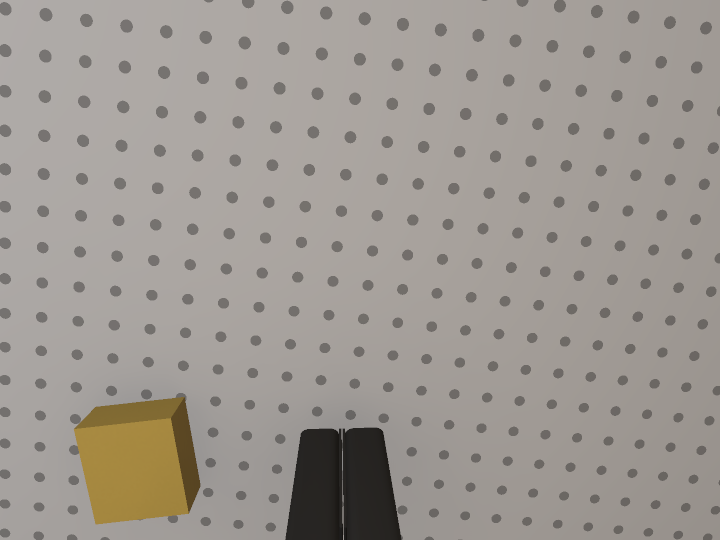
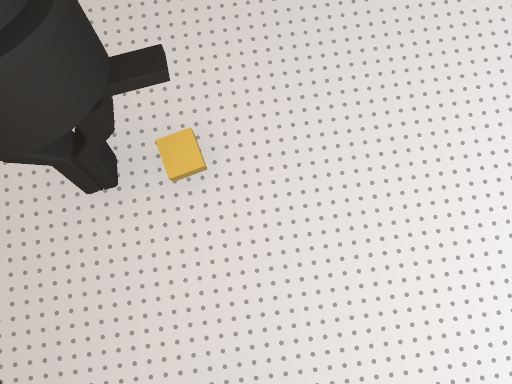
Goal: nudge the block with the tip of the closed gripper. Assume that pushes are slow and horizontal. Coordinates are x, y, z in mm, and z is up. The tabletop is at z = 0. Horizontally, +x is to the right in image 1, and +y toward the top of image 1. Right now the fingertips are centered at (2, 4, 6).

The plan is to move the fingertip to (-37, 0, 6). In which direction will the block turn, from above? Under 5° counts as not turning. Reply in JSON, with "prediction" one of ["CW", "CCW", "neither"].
{"prediction": "CW"}
